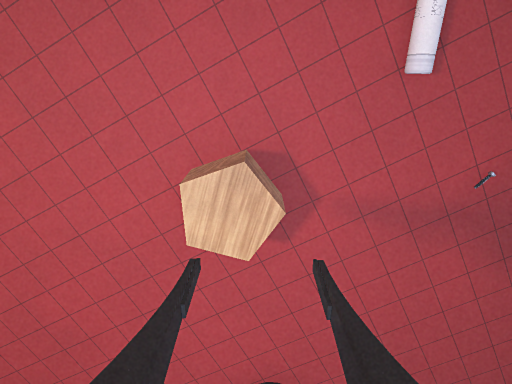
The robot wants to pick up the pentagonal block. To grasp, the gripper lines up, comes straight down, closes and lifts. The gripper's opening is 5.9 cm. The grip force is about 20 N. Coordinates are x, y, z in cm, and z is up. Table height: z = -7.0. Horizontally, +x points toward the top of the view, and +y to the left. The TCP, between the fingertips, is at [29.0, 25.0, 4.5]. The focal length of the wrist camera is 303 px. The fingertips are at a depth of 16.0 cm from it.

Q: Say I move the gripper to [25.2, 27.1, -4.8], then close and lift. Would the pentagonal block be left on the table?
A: Yes

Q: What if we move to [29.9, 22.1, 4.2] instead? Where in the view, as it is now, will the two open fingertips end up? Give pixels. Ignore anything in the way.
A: [255, 245] and [367, 246]

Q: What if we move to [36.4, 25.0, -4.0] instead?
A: [215, 105] and [298, 106]

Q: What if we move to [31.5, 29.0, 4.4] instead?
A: [118, 218] and [235, 219]

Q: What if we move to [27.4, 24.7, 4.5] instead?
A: [208, 288] and [316, 289]
